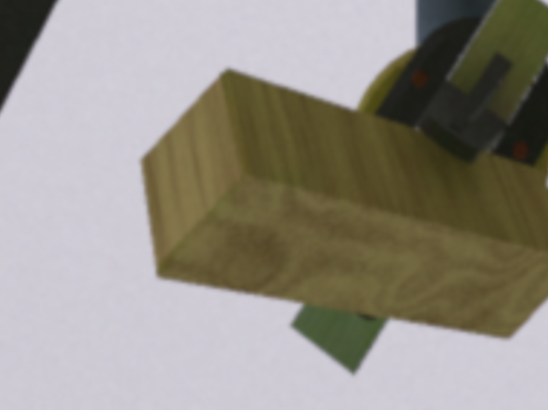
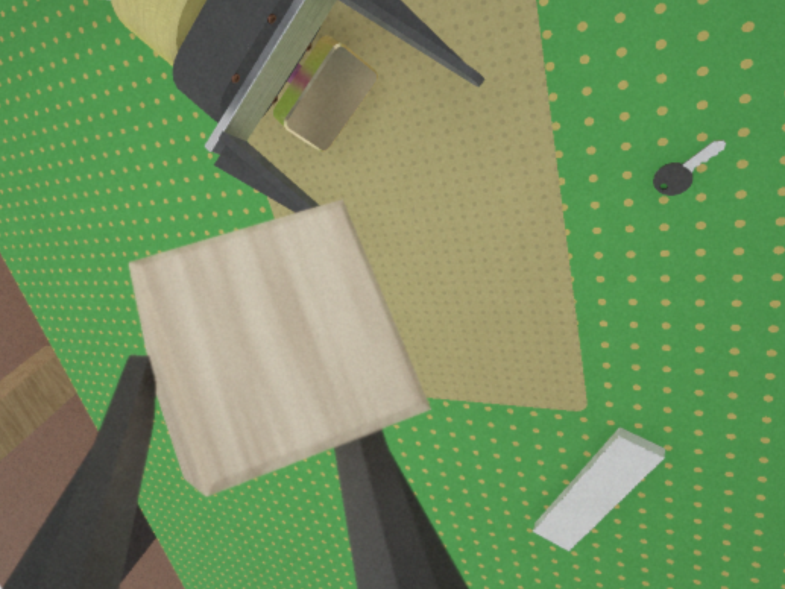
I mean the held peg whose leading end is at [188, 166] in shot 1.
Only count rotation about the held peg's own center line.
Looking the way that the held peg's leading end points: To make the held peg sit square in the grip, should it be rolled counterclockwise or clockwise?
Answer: clockwise
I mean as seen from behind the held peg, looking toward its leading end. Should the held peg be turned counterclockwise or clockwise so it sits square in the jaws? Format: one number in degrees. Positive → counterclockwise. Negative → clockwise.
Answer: -21.2
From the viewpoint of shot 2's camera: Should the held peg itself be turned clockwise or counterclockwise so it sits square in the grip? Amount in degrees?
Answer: clockwise, 21.2 degrees
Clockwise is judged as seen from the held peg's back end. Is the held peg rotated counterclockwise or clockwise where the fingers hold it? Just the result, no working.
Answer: counterclockwise
